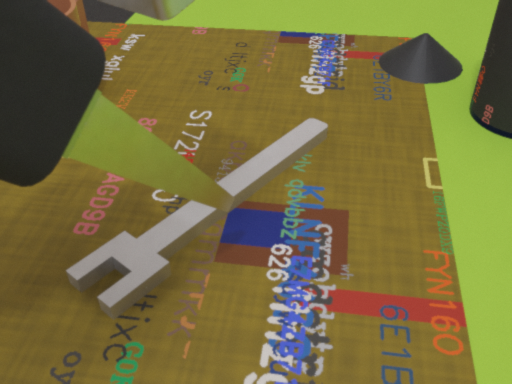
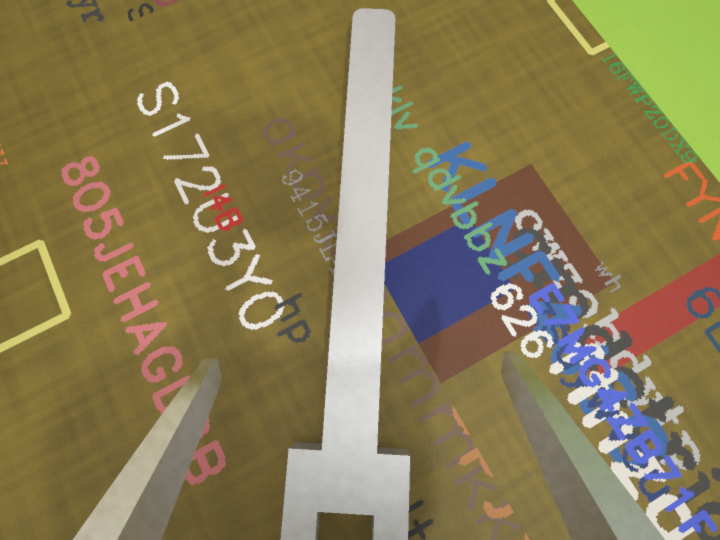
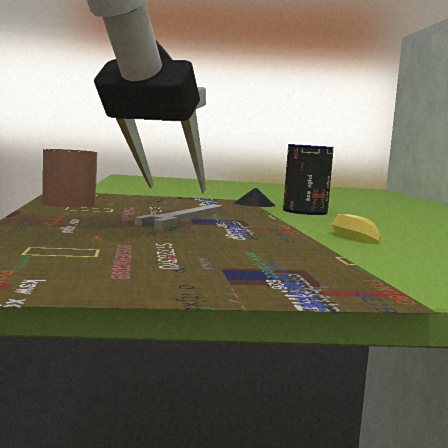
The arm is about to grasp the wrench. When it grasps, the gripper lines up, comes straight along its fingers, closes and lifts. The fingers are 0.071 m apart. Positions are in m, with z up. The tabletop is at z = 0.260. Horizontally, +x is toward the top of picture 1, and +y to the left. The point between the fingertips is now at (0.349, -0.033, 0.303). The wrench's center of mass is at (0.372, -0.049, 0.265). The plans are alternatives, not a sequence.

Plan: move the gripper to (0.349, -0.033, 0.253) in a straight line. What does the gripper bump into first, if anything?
The table

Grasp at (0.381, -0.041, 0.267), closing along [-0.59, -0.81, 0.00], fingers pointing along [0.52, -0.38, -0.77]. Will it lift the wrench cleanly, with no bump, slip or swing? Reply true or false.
true

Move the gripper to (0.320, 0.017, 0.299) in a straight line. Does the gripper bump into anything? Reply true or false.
false

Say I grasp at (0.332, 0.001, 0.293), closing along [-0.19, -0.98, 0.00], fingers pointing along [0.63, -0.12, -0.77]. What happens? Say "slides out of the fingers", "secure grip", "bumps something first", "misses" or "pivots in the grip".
misses

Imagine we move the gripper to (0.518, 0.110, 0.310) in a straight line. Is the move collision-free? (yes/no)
no

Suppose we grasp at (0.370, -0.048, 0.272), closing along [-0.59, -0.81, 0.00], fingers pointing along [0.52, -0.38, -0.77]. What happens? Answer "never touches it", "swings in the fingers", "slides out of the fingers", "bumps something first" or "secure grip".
slides out of the fingers
